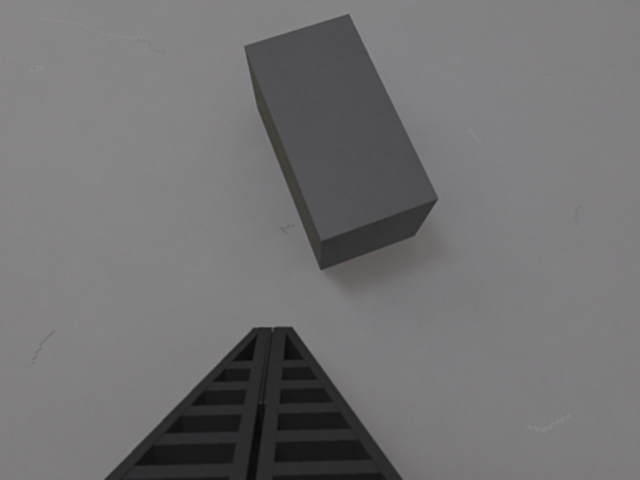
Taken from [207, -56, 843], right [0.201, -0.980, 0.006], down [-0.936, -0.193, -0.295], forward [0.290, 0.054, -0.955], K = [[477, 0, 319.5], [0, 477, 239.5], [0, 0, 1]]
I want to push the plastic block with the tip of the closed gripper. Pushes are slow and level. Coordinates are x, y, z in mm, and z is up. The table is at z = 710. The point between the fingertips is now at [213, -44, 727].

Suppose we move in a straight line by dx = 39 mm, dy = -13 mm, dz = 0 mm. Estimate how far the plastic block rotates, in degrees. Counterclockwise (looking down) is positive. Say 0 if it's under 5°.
15

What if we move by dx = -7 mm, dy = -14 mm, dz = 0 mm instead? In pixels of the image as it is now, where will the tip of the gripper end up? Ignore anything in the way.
[326, 393]

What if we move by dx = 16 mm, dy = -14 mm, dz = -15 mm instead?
[341, 306]

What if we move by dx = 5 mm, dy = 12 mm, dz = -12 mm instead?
[237, 324]
